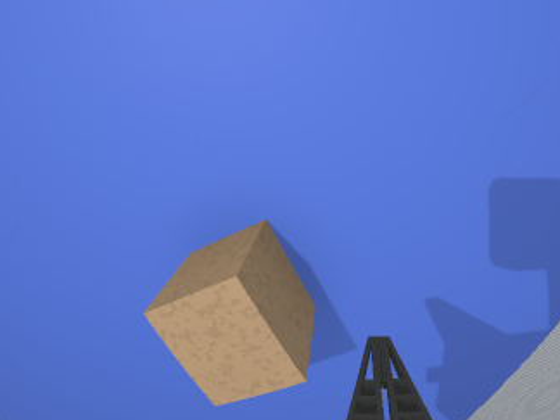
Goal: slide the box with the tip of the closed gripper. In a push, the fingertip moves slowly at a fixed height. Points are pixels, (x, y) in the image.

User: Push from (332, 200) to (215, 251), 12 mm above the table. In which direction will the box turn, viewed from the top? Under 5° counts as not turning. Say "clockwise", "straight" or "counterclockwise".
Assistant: counterclockwise
